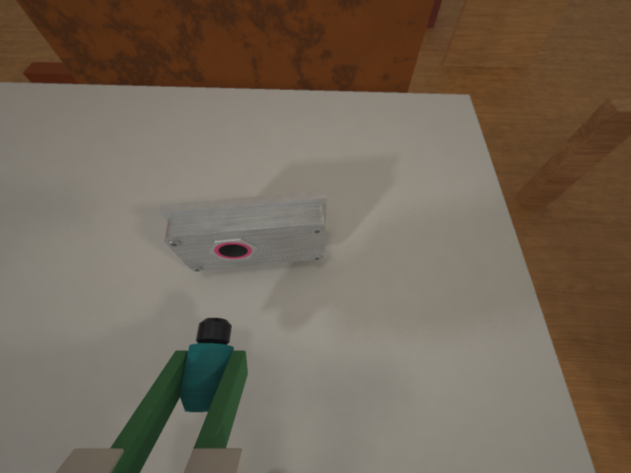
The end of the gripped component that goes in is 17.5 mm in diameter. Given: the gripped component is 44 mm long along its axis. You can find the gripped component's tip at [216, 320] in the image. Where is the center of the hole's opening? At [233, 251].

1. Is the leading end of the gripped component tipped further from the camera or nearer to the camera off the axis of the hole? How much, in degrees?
Nearer, 2°
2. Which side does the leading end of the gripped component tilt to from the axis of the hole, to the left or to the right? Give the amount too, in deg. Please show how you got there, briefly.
Leading end at [216, 320]
30 mm back along its center line: [206, 380]
If it were straight, that would be at [212, 379]
The difference has a component of 6.2 px to the left
At about 2.1 px/mm, that's 6.2 / 2.1 = 3.0 mm
Its back end leans asin(3.0 / 30) = 6° that way, so its leading end points to the right
=> Right, 6°
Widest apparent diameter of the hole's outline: 30 px
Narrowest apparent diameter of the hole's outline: 13 px
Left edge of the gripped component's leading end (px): [204, 319]
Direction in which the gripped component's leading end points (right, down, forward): [0.00, -0.87, 0.49]
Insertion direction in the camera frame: [-0.10, -0.86, 0.49]
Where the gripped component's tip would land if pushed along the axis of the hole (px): [220, 250]
